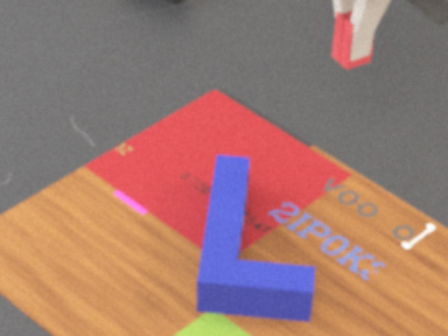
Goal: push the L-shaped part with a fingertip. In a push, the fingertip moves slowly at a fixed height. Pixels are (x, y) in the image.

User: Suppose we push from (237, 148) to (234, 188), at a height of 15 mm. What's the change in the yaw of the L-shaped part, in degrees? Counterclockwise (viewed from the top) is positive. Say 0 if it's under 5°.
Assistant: 0
